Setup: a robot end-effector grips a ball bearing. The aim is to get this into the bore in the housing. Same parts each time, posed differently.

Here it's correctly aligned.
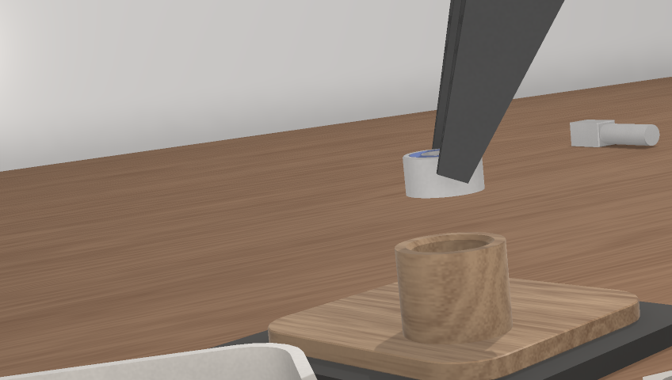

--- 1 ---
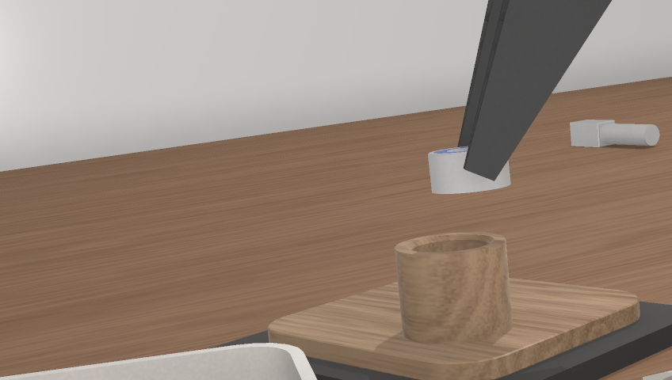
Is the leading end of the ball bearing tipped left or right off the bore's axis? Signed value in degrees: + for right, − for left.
1
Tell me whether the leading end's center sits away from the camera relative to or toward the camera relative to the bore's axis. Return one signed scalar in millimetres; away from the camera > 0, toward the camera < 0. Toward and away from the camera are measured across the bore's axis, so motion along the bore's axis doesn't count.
-0.1
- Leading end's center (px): (471, 188)
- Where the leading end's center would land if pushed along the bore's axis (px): (475, 240)

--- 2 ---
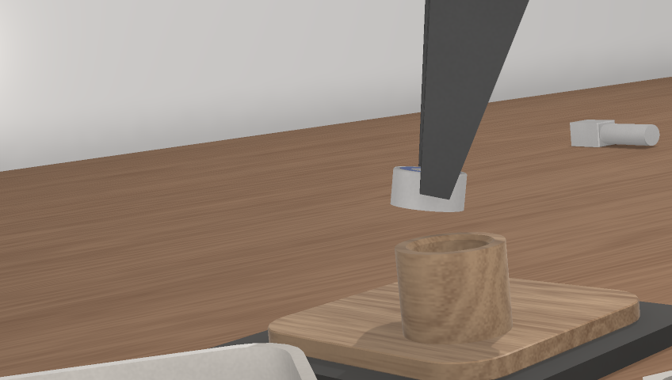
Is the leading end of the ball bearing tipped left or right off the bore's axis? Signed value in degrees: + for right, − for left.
-10
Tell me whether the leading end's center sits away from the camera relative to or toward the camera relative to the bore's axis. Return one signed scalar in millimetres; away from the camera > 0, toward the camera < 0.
16.9
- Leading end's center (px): (427, 206)
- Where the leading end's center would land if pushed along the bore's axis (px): (429, 230)

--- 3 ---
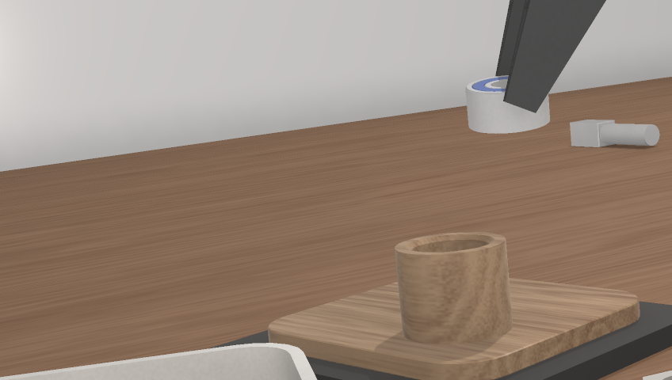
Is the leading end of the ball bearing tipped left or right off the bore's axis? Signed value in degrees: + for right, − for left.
0
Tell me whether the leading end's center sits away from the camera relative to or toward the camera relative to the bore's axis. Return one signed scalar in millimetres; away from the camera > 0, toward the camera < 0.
-3.4
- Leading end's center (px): (509, 122)
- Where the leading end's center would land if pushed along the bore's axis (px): (518, 240)

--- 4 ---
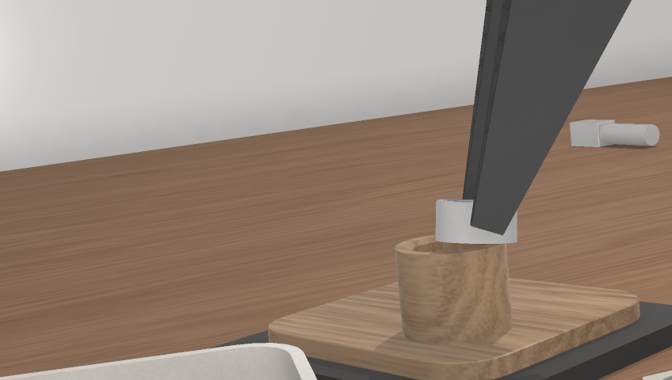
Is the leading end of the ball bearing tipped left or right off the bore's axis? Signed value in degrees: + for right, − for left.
-6
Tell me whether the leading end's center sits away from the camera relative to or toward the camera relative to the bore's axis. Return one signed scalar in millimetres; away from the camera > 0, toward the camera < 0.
-7.9
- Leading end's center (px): (476, 241)
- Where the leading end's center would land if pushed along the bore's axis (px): (476, 247)

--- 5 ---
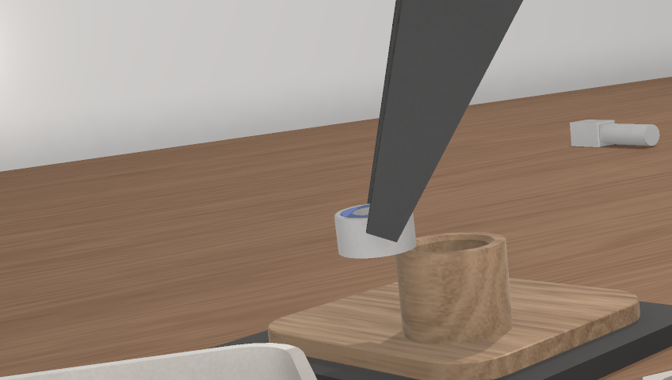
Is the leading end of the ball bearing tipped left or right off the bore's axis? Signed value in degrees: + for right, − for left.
1
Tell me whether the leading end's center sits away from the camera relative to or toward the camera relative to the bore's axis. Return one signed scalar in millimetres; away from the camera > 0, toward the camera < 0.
-1.4
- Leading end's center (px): (377, 248)
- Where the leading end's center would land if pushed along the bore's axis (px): (377, 250)

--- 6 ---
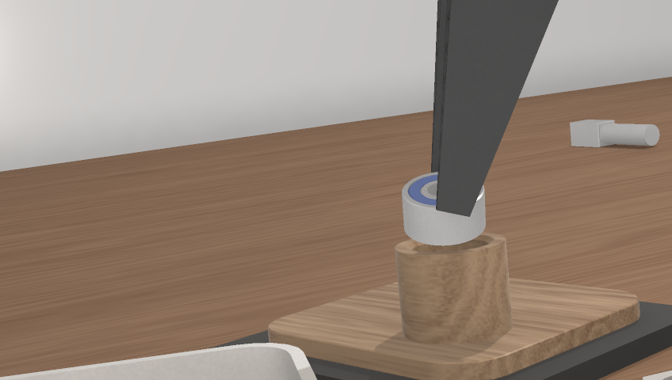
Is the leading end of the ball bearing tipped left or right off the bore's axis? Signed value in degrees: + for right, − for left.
-2
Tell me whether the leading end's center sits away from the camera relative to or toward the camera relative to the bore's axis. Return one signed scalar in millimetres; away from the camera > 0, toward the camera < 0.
-10.0
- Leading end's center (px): (444, 225)
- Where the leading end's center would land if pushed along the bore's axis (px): (447, 252)

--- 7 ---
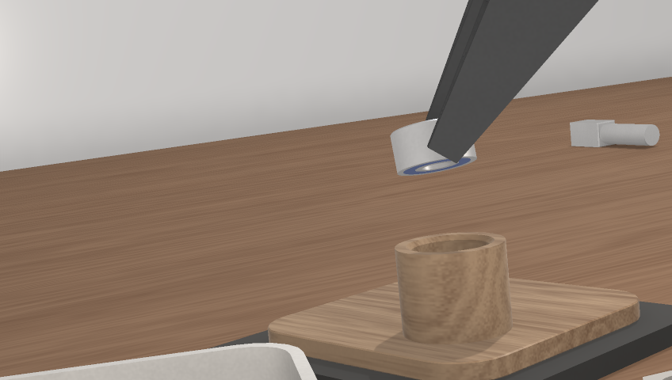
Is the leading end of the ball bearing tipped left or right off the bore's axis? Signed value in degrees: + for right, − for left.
6
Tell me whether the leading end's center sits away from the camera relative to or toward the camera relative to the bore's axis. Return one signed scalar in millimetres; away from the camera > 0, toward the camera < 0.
-6.2
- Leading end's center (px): (437, 166)
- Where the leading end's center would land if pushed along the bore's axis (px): (444, 248)
